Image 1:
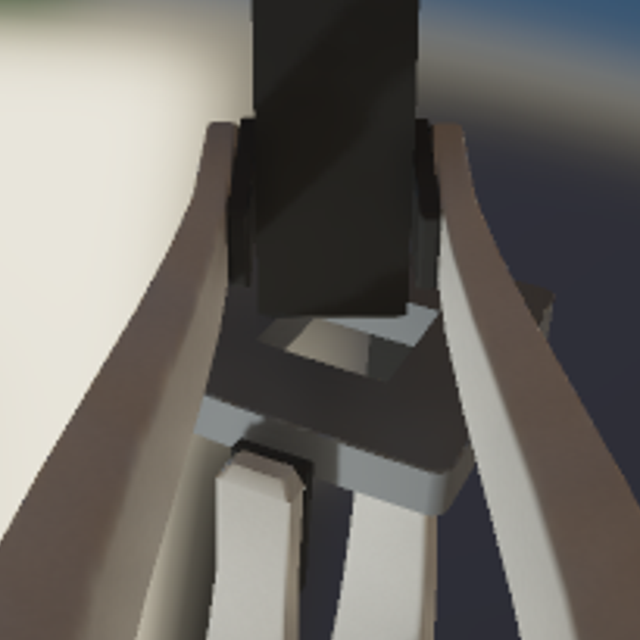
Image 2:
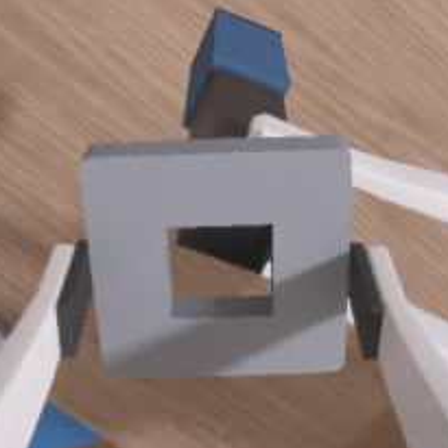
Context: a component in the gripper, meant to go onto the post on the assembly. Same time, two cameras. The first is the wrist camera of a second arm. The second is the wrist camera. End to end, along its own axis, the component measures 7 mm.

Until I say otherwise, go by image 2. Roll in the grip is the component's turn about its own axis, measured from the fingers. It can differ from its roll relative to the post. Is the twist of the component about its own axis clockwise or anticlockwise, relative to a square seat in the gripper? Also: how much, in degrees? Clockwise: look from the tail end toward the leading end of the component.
anticlockwise, 2°
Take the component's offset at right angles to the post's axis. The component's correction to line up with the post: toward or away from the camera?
Toward
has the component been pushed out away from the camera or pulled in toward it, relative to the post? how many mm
pushed out away from the camera, 1.2 mm
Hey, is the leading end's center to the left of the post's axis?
yes
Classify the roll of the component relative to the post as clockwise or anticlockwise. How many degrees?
anticlockwise, 25°
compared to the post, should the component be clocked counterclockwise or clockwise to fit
clockwise
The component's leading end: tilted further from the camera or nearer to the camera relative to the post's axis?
further
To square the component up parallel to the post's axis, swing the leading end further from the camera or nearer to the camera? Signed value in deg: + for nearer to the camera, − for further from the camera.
3
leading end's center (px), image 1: (350, 326)
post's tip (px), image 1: (333, 287)
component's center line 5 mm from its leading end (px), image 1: (347, 357)
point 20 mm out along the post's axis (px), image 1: (331, 412)
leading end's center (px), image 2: (220, 254)
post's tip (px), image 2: (237, 227)
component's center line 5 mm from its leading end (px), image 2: (220, 267)
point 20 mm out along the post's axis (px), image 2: (237, 287)
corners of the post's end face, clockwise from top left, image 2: (216, 181), (289, 209), (256, 270), (186, 245)
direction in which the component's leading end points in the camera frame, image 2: [0.03, -0.38, 0.93]
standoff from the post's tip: 0.0075 m
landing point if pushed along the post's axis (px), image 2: (220, 233)
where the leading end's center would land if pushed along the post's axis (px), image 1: (351, 277)
